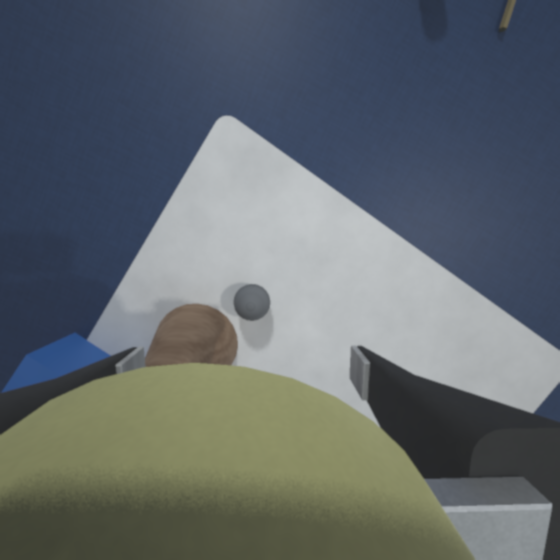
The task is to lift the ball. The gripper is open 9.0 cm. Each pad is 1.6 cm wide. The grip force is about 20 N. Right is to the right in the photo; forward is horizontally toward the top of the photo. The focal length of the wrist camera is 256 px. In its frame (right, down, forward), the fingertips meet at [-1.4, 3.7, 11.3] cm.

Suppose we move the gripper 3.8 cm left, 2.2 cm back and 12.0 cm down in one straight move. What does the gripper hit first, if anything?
The wooden cone
